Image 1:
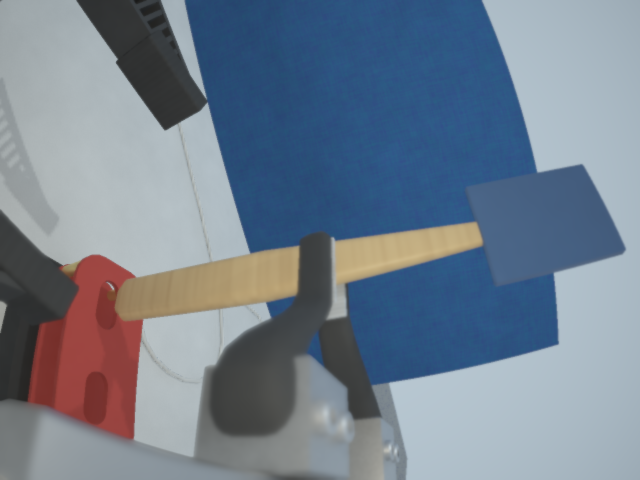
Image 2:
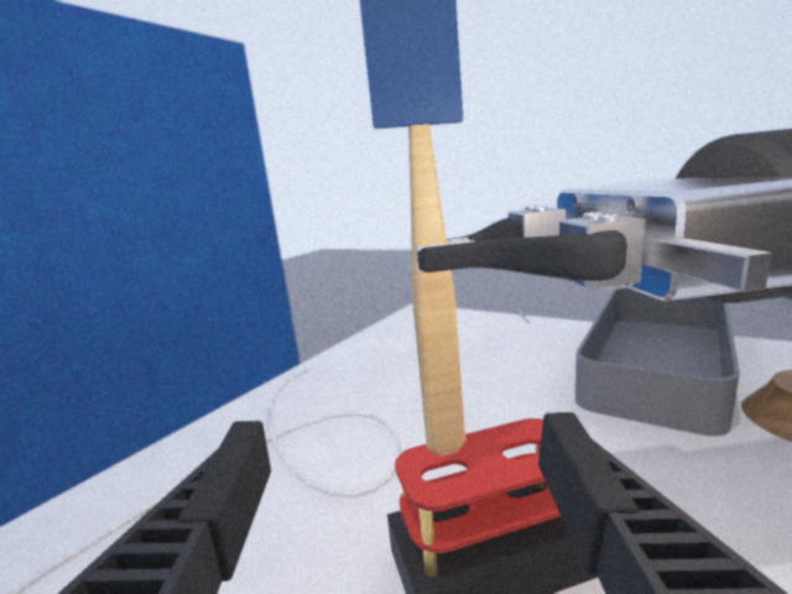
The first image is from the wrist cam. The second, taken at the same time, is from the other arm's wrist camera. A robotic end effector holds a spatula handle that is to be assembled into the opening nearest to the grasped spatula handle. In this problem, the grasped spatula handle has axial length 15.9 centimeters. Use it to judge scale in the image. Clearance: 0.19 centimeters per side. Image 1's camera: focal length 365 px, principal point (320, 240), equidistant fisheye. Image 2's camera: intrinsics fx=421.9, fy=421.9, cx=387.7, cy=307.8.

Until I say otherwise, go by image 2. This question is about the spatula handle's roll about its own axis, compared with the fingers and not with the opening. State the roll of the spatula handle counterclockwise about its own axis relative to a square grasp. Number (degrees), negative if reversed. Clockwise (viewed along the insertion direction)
8
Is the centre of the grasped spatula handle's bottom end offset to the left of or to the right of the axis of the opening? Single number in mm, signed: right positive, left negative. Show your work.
Leading end at (446, 451), opening at (444, 470)
Gap along the axis ≈ 9.9 mm
Pushed straight in, it lands at (448, 473)
Its miss has a component of 3.5 px right
Scale that way ≈ 2.52 px/mm
Offset = 3.5 / 2.52 = 1.4 mm
Final answer: 1.4
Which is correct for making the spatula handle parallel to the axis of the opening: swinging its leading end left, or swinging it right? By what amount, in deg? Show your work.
Leading end at (446, 451)
50 mm back along its center line: (436, 329)
If it were straight, that would be at (438, 332)
The difference has a component of 1.9 px left
At about 2.8 px/mm, that's 1.9 / 2.8 = 0.7 mm
Its rear end leans asin(0.7 / 50) = 1° that way, so its leading end points right
Final answer: 1 degree left
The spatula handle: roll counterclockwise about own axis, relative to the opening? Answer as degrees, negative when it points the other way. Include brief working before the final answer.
Across its leading end, its midline runs from (435, 454) to (458, 449)
Matched to the opening, that would run from (435, 454) to (457, 449)
So it's rolled about 2° clockwise
Final answer: -2
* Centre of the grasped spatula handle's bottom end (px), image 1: (119, 301)
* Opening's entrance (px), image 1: (108, 304)
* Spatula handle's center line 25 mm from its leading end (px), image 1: (171, 292)
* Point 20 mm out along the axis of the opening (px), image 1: (142, 297)
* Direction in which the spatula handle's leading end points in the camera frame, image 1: [-0.95, 0.20, 0.23]
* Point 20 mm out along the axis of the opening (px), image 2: (441, 427)
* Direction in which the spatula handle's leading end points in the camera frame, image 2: [0.11, 0.97, 0.23]
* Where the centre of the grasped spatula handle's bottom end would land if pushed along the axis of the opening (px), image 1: (103, 304)
